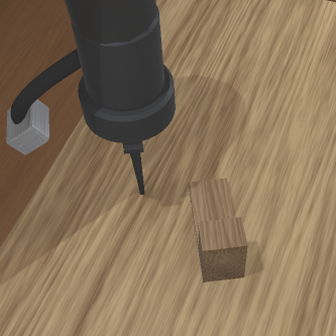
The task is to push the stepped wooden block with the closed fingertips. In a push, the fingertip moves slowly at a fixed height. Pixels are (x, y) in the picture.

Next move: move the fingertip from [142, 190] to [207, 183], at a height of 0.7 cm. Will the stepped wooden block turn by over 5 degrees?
Yes.
